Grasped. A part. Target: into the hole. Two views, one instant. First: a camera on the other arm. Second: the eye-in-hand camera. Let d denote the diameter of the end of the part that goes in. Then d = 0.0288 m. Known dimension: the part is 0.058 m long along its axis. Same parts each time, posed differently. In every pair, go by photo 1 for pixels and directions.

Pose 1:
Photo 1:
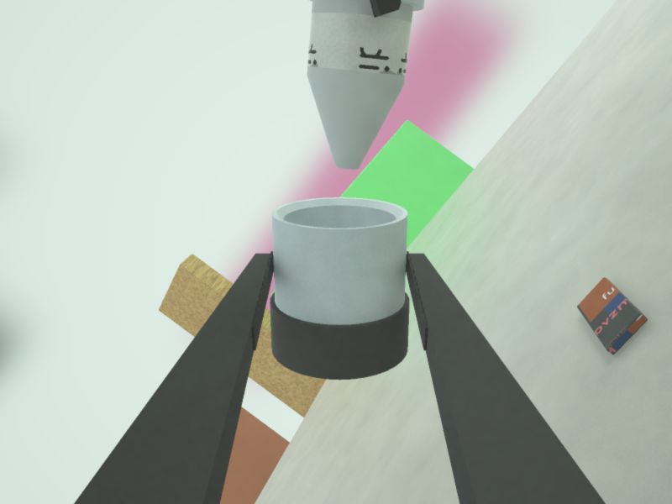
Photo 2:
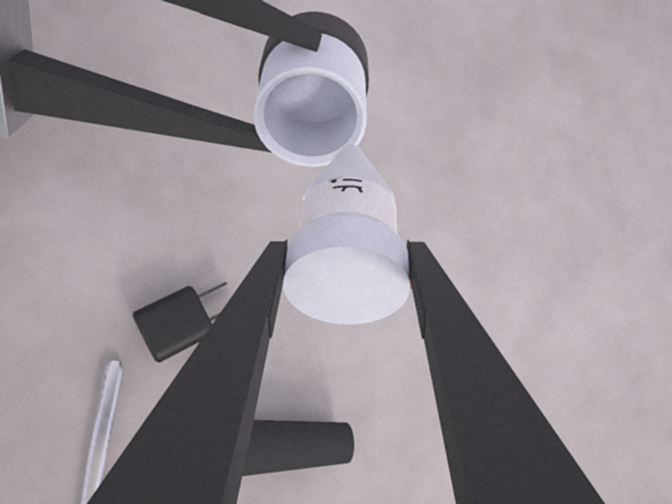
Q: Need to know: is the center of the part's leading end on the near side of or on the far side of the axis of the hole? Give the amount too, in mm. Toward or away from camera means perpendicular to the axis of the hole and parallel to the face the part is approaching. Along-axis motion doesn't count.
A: 15 mm to the far side
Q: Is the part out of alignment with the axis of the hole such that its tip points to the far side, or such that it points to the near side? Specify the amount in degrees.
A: 0°
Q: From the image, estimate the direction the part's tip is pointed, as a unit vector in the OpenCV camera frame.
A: [-0.09, 0.95, 0.29]

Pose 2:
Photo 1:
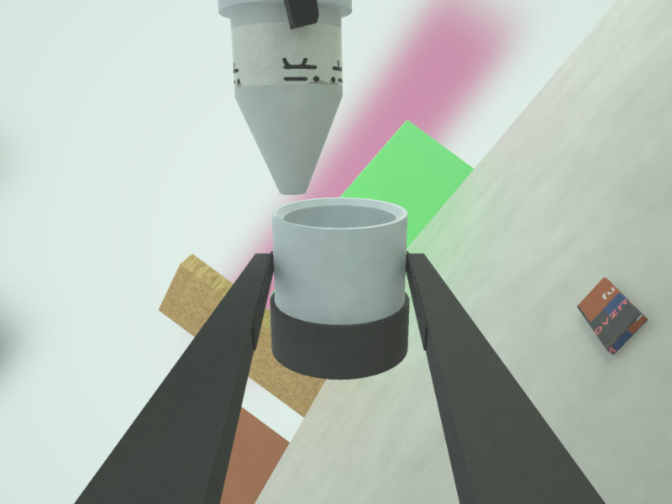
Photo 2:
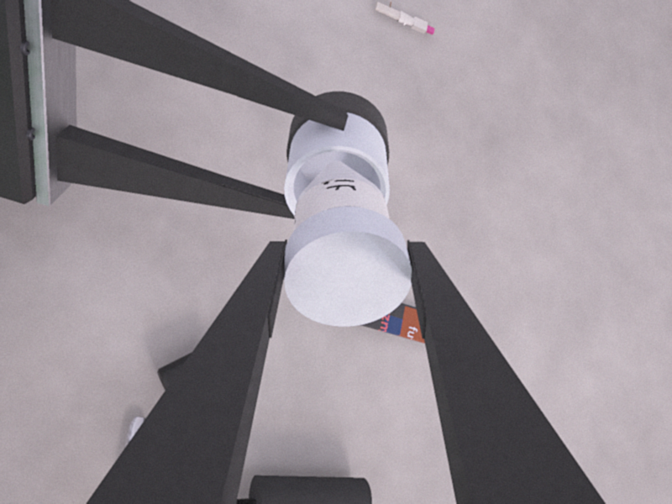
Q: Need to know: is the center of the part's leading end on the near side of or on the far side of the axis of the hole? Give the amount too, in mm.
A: 3 mm to the near side
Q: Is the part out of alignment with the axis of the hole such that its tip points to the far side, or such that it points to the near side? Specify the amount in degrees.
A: 4° to the near side
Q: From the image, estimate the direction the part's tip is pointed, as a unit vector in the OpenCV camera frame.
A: [0.02, 0.98, 0.22]

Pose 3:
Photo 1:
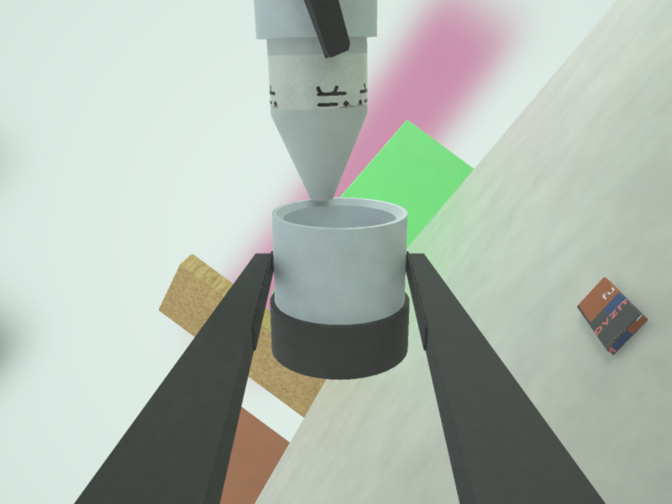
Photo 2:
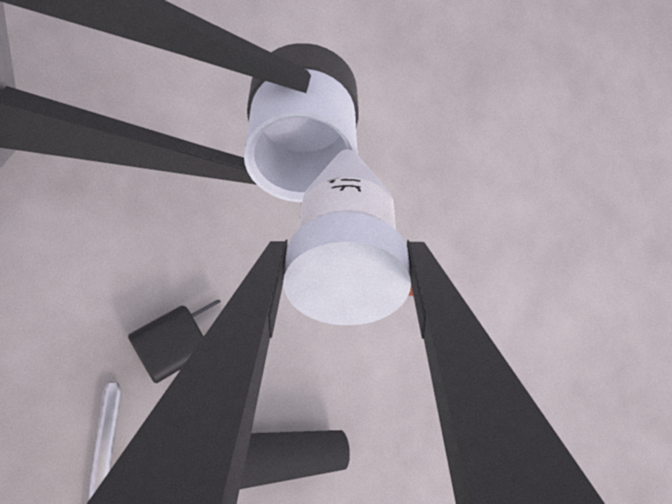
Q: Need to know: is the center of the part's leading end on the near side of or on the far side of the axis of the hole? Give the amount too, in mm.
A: 15 mm to the far side
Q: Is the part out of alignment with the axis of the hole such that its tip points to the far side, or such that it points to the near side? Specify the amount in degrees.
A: 2° to the far side
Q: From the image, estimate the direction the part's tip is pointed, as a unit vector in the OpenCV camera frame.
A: [0.02, 0.95, 0.32]
